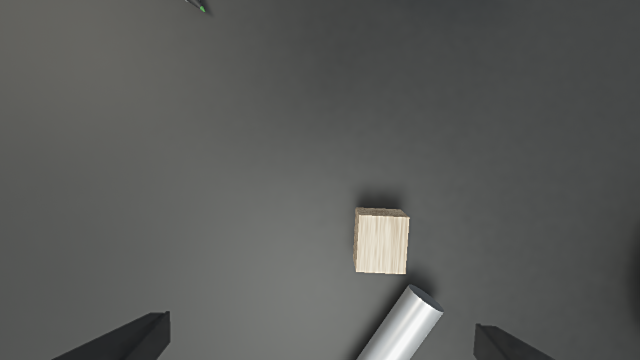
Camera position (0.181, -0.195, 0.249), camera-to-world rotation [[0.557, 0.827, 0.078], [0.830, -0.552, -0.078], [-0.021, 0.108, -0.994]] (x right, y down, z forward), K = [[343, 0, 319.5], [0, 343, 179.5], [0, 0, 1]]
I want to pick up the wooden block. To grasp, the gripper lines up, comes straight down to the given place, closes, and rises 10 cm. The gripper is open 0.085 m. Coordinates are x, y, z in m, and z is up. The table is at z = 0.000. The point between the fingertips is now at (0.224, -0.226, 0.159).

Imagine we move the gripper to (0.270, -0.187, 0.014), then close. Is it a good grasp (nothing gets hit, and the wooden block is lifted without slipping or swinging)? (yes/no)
yes

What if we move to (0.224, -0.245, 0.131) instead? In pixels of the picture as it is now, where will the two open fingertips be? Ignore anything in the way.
(163, 313) and (395, 322)

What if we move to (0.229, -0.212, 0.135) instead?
(241, 279) and (487, 289)

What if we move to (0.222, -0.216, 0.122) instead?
(231, 256) and (452, 264)

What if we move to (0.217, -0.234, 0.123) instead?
(185, 274) and (407, 282)
